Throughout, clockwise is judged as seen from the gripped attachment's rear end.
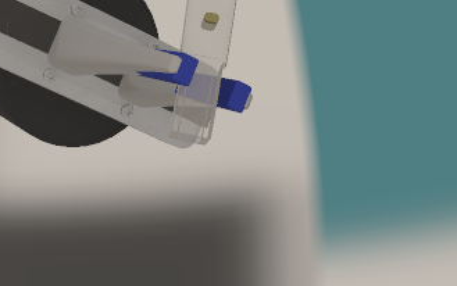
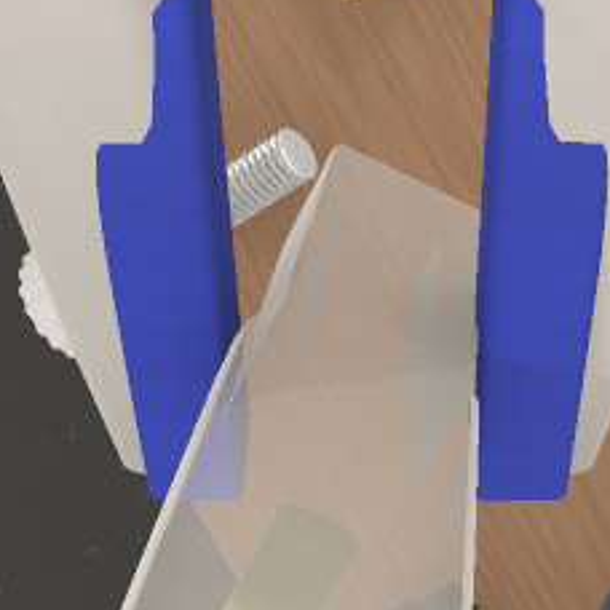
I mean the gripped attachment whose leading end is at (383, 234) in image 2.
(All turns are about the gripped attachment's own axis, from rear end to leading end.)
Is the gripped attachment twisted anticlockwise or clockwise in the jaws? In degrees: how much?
clockwise, 26 deg

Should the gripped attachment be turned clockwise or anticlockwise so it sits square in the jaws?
anticlockwise
